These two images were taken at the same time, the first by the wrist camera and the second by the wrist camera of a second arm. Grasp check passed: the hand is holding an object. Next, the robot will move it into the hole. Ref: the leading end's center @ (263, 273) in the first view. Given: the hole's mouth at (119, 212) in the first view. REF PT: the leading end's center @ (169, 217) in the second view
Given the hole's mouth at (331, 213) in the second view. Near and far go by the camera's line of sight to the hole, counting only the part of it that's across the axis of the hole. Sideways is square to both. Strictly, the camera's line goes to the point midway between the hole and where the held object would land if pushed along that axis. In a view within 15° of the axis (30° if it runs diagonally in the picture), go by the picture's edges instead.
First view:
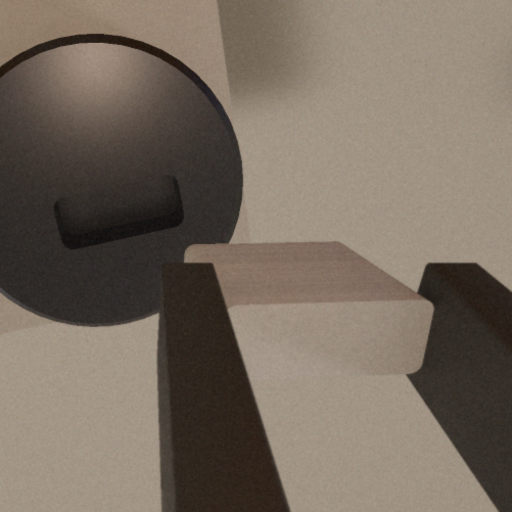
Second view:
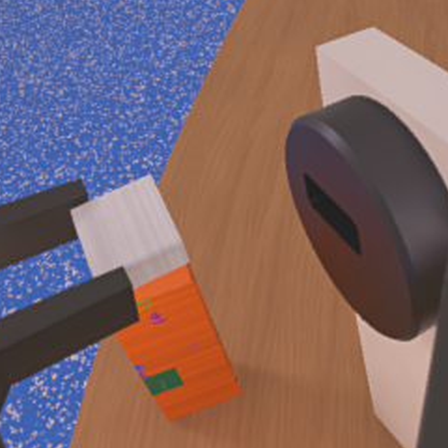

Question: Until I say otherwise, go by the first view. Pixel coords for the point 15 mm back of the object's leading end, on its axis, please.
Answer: (295, 307)

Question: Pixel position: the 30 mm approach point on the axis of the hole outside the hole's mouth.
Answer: (125, 253)

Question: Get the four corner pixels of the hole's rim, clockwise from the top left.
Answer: (50, 200), (176, 172), (186, 224), (64, 251)

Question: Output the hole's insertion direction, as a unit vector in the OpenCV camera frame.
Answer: [-0.02, -0.36, 0.93]

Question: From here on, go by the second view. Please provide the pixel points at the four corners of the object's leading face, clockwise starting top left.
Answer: (149, 171), (182, 241), (190, 264), (157, 195)

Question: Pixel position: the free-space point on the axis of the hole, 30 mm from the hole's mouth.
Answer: (236, 261)

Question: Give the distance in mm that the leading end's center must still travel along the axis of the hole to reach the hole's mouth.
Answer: 40.1 mm

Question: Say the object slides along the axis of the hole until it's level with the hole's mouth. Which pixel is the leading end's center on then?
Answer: (290, 159)

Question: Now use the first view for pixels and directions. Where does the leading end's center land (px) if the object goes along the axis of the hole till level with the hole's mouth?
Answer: (217, 213)

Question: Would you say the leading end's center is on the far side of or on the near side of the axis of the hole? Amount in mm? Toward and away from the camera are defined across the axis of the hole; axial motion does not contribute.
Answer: Far side, 10.4 mm

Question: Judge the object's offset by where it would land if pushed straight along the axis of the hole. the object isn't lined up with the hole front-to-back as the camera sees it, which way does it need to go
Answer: forward, toward the camera

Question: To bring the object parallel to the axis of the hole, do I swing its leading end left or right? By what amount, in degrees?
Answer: Right, 3 deg

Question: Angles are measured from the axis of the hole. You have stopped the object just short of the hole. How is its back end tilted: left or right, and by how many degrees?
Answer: Right, 3°

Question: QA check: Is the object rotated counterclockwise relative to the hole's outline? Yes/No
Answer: No

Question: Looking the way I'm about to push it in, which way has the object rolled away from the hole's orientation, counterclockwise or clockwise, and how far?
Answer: Clockwise, 13°.

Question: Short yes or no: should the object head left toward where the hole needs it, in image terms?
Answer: Yes

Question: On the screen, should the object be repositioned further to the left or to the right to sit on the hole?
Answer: It should be repositioned further to the left.
